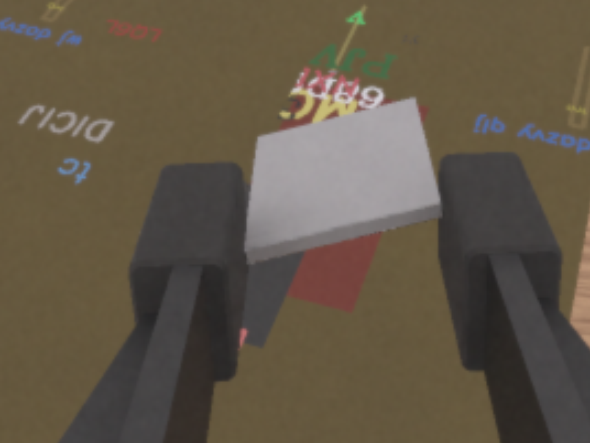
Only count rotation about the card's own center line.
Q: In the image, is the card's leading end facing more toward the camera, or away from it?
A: away

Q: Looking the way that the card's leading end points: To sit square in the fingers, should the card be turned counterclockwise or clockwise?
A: clockwise
